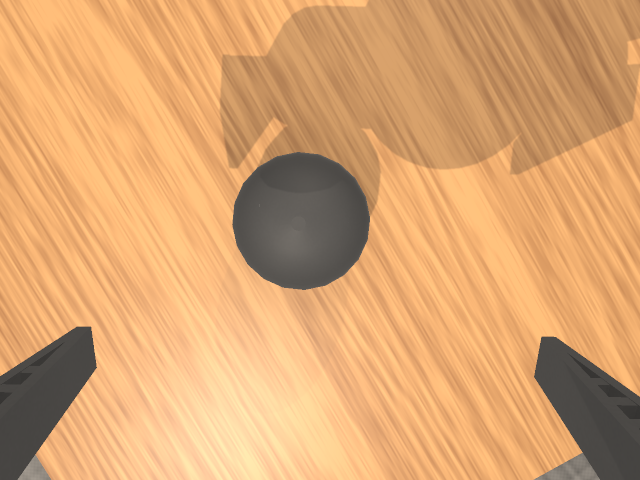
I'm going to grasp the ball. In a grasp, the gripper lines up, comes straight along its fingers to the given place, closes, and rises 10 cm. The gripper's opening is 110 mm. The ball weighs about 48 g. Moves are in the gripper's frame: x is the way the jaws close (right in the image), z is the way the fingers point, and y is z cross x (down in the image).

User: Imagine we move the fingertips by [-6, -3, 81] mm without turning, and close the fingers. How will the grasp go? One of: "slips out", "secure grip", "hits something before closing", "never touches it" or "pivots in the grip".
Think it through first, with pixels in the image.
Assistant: Open fingertips: [164, 233] and [441, 239]
Their height above the table: 26 mm
Way in: clear.
The fingers overlap it by 26 mm from their tips.
Width at the pads: 53 mm
Once gripped, the pads press on it head-on.
Weight: about 48 g
Center of mass: [301, 221]
The pads can hold that.
Answer: secure grip

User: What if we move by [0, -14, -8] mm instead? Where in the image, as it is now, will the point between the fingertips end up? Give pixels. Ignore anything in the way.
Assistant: [316, 315]

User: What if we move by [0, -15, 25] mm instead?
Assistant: [318, 259]
